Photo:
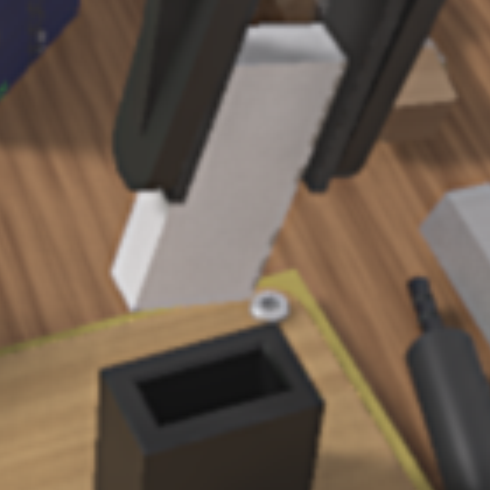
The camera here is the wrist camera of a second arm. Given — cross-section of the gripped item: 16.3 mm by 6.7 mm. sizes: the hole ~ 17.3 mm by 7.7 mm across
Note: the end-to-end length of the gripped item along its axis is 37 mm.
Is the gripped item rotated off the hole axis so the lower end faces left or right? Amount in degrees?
12 degrees left
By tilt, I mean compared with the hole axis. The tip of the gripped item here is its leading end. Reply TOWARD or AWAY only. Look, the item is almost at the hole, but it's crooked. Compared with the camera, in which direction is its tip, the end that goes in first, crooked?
TOWARD
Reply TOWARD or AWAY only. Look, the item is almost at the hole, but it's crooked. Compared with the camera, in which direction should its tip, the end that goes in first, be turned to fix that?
AWAY
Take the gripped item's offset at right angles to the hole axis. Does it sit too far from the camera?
Yes.
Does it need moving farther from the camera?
No.
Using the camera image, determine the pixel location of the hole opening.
(212, 383)
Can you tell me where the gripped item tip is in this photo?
(181, 286)
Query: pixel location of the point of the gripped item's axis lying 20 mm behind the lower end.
(228, 162)
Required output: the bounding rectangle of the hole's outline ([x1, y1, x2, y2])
[136, 343, 288, 424]
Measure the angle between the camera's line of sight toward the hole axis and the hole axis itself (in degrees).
41
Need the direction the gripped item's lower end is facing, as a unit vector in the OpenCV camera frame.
[-0.26, 0.76, 0.60]
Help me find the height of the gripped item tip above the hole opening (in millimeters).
13.2
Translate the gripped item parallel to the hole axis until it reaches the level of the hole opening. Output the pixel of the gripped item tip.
(175, 358)
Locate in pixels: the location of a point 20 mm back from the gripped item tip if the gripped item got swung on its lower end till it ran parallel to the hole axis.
(192, 167)
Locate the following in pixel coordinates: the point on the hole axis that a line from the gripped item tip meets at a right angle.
(220, 311)
